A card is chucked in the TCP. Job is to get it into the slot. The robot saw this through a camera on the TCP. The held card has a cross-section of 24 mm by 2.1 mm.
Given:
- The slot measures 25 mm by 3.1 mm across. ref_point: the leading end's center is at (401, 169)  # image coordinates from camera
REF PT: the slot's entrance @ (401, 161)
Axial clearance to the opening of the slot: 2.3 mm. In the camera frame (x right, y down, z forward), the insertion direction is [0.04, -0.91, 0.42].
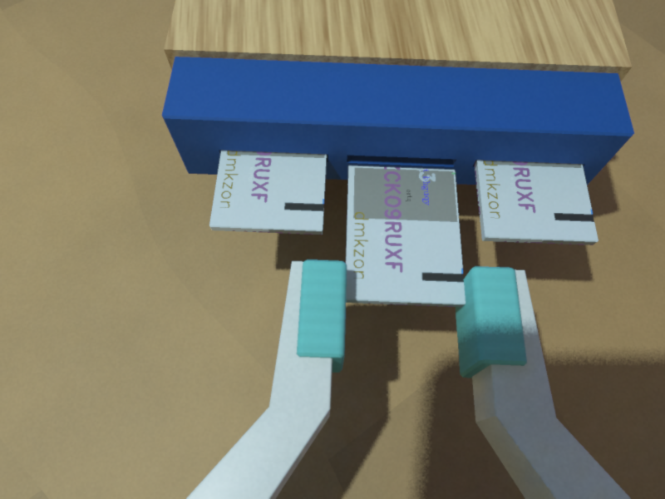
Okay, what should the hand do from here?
It's lined up and straight, so slide it straight in.
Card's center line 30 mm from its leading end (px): (404, 294)
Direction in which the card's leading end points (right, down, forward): [0.04, -0.91, 0.42]
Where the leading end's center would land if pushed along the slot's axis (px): (400, 161)
